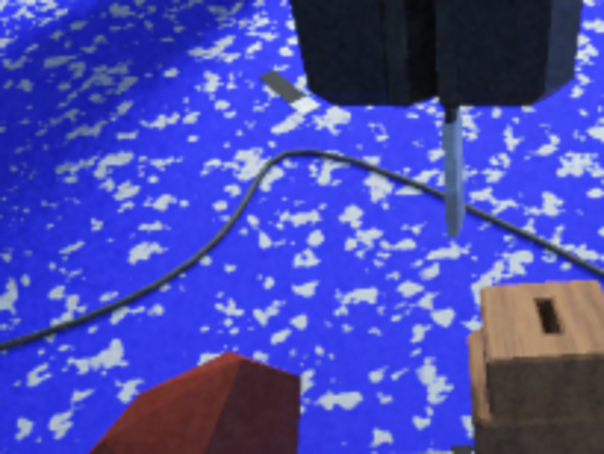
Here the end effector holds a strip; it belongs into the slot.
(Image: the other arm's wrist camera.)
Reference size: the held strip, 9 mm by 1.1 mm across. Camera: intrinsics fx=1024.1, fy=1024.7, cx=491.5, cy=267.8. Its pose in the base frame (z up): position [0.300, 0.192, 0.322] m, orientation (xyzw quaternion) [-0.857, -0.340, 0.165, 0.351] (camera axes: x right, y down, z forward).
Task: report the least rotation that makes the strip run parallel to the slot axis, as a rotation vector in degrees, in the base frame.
[2, 0, 1]

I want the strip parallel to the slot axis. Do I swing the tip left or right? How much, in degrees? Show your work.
Tip at [456, 225]
10 mm back along its center line: [452, 116]
If it were straight, that would be at [449, 117]
The difference has a component of 2.2 px right
At about 11.13 px/mm, that's 2.2 / 11.13 = 0.2 mm
Its rear end leans asin(0.2 / 10) = 1° that way, so its tip points left
Answer: Right, 1 deg

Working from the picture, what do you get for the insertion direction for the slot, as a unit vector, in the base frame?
[0.32, -0.32, -0.89]

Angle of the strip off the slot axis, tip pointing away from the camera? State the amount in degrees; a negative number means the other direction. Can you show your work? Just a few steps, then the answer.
If it were straight, the strip would be seen about 75° from end-on
It's seen about 76° from end-on
Its rear end leans 76 - 75 = 1° away from the camera, so its tip points toward the camera
Answer: -1

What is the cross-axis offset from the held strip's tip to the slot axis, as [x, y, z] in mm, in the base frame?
[7.5, 4.1, 1.2]

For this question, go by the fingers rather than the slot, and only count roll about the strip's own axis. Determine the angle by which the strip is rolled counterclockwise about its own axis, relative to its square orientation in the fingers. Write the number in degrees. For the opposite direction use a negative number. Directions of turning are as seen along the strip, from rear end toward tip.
15

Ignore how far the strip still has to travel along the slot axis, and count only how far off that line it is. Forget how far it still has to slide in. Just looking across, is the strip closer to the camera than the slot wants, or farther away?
farther away

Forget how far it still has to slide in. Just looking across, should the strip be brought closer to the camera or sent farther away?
closer

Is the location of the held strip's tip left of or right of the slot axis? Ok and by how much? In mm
Left, 8.1 mm

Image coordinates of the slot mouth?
[548, 315]

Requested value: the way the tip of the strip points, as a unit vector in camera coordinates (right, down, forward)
[0.03, 0.96, 0.28]

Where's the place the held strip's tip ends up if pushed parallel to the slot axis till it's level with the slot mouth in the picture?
[461, 308]
